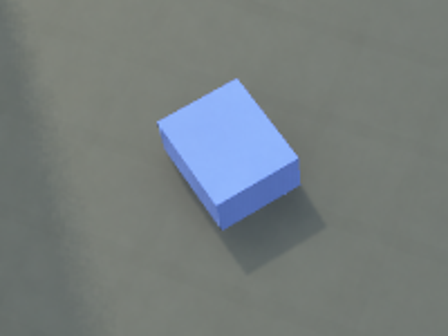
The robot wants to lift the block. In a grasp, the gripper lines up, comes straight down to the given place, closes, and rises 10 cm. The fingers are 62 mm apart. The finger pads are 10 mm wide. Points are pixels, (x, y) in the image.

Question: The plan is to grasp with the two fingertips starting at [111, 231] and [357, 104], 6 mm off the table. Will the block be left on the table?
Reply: No.
